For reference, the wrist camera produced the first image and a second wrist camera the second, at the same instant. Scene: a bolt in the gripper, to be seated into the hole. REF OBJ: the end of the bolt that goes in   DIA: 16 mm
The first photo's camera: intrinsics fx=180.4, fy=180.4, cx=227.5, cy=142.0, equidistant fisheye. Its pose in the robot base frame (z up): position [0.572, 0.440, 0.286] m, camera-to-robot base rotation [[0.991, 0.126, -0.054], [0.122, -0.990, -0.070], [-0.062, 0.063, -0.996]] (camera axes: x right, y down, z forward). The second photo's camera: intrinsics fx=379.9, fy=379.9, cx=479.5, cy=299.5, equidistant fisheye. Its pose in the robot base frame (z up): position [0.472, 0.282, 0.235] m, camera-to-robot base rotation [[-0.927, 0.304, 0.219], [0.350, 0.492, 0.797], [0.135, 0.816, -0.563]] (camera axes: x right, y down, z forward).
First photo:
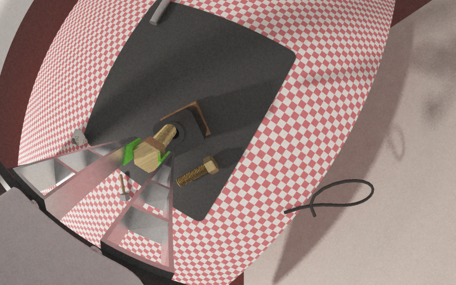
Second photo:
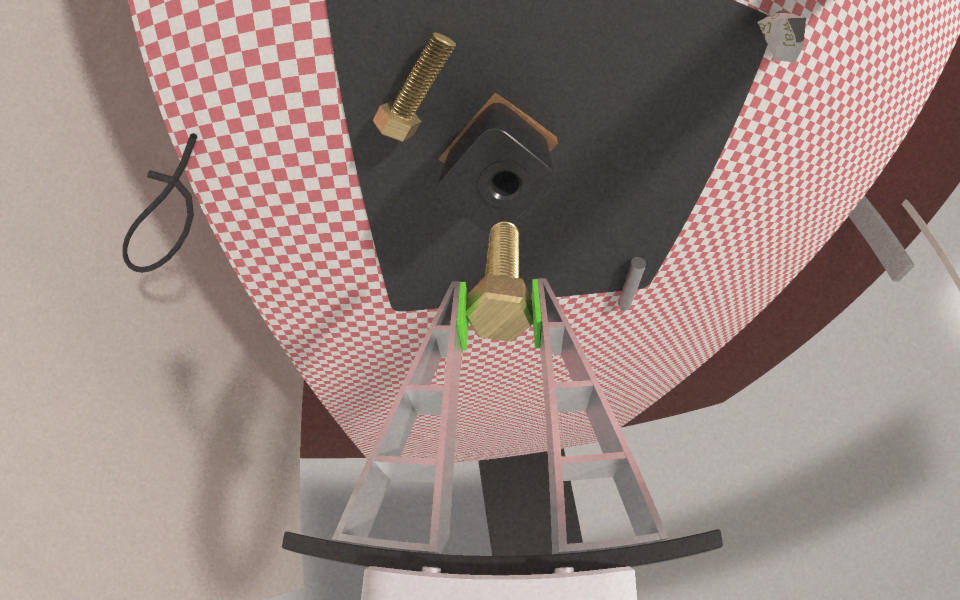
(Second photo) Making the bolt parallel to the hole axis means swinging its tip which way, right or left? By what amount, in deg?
Left, 1°
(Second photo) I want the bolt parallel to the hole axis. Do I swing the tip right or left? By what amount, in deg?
Left, 1°
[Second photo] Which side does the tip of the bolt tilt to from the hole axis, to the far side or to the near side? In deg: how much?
Far side, 6°
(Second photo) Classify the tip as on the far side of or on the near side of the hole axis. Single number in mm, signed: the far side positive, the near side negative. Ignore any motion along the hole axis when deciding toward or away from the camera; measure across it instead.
13.1
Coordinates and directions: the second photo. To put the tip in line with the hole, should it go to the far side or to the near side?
Near side
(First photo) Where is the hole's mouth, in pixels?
[172, 133]
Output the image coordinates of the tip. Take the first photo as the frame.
[169, 130]
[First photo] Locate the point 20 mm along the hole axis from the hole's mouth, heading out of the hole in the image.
[168, 137]
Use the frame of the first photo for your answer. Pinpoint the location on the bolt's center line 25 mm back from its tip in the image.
[162, 138]
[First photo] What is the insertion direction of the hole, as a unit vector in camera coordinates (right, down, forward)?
[-0.04, -0.30, 0.95]
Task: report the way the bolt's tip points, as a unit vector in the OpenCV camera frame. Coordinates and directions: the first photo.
[-0.01, -0.39, 0.92]
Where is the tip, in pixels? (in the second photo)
[504, 233]
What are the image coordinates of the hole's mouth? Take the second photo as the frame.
[505, 185]
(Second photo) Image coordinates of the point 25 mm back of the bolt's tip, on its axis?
[503, 259]
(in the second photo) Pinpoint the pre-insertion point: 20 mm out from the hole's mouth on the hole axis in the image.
[504, 202]
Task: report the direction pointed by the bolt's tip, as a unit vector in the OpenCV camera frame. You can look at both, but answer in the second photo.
[0.08, -0.64, 0.76]
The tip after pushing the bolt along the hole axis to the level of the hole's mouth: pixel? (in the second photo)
[505, 204]
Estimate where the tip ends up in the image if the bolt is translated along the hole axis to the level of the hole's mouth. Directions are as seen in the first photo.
[176, 124]
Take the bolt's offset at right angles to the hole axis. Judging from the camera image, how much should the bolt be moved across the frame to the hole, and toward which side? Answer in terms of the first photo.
5.5 mm toward the left
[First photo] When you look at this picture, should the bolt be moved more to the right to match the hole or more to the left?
left
